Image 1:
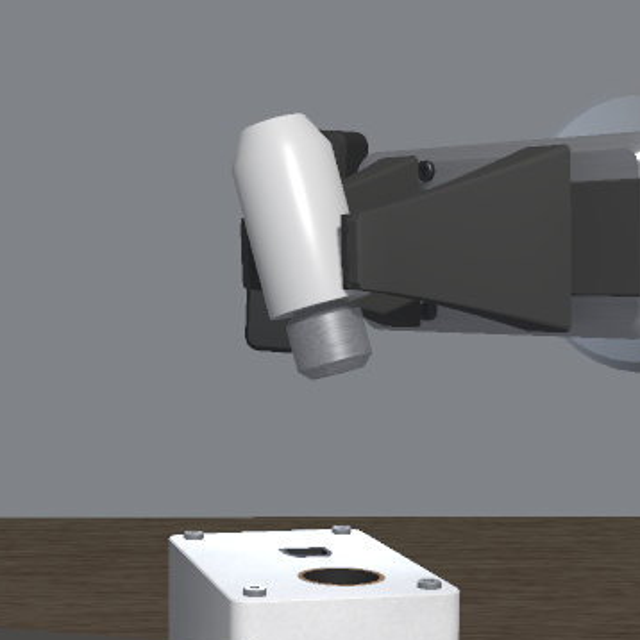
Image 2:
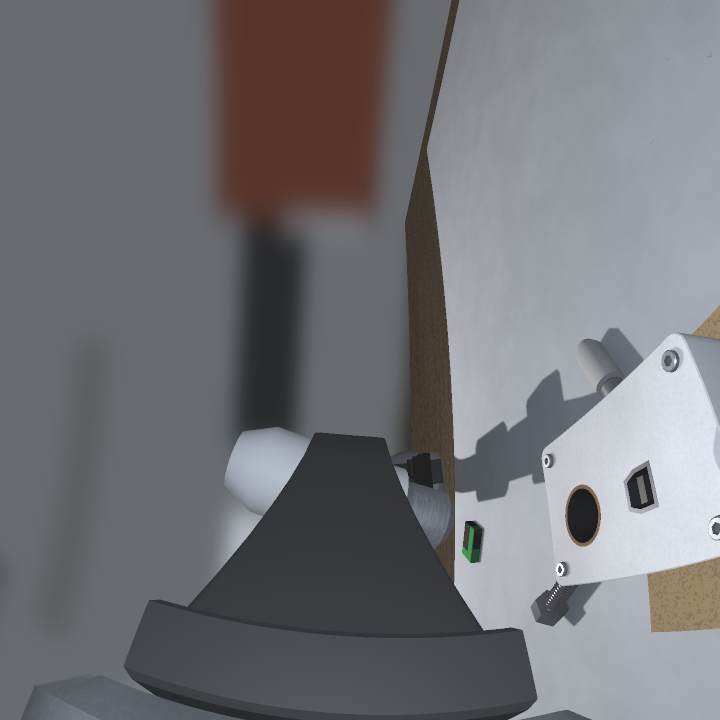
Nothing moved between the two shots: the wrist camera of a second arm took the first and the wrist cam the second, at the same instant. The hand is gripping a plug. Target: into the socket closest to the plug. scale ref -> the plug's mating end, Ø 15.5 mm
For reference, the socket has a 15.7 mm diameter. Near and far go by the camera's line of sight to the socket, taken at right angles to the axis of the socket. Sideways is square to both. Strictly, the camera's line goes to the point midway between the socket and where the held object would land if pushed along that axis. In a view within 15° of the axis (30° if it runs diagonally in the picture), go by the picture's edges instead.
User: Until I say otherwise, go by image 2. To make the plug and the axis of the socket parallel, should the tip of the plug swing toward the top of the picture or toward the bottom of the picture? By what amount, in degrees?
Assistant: up, 14°

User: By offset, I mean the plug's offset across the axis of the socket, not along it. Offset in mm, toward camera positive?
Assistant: 1.2 mm

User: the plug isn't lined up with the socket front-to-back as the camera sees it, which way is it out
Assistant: forward, toward the camera

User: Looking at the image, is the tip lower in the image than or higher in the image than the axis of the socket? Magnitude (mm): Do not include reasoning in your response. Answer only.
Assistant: higher, 1.0 mm

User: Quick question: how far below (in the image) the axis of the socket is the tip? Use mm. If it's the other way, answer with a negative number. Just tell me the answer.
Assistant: -1.0

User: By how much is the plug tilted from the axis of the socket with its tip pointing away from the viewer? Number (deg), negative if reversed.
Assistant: 8

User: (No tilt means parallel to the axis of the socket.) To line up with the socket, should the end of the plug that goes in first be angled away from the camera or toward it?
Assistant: toward
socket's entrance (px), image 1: (341, 576)
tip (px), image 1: (337, 373)
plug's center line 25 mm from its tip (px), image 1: (306, 253)
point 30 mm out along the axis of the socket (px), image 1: (342, 430)
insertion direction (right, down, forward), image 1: [0.00, 0.99, 0.12]
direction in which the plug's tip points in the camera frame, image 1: [0.25, 0.97, -0.02]
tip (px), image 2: (444, 523)
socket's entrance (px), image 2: (581, 515)
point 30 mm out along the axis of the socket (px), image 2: (486, 525)
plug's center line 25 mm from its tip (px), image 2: (346, 496)
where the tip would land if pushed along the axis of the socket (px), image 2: (584, 511)
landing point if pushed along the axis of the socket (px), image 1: (335, 575)
